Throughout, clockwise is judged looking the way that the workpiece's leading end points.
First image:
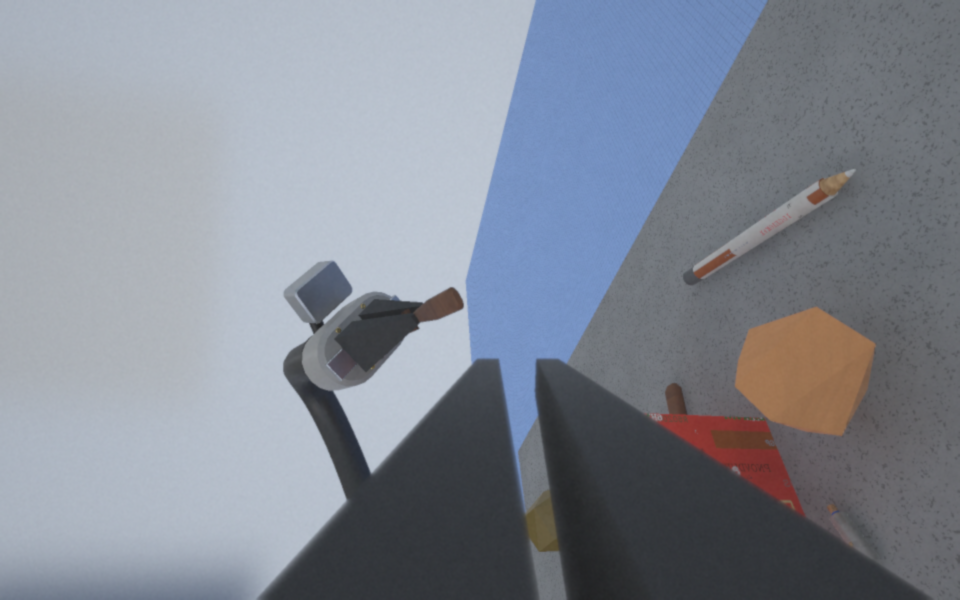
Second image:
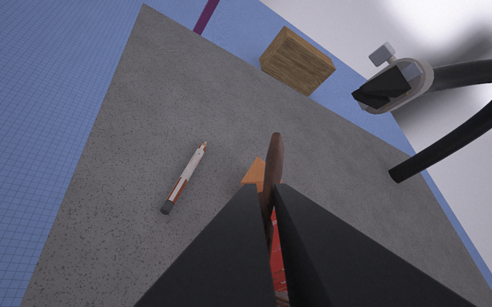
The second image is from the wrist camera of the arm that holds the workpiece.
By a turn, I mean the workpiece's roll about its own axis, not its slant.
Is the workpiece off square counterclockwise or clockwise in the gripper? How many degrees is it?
counterclockwise, 16 degrees
